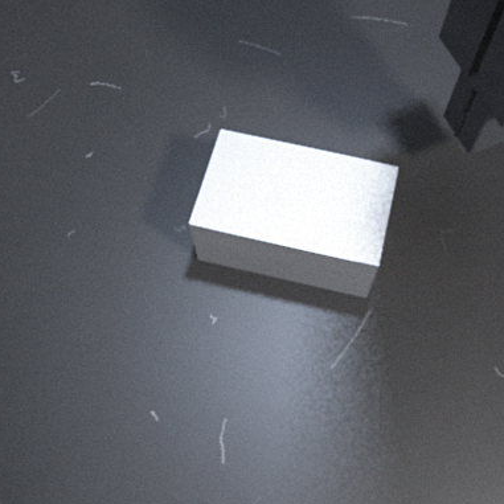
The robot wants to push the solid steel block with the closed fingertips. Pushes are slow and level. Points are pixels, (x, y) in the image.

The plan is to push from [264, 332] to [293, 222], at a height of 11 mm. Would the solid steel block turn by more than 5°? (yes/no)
no

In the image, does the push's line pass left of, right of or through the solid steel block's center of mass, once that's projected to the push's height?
Through it

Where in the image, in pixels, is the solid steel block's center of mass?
[294, 215]
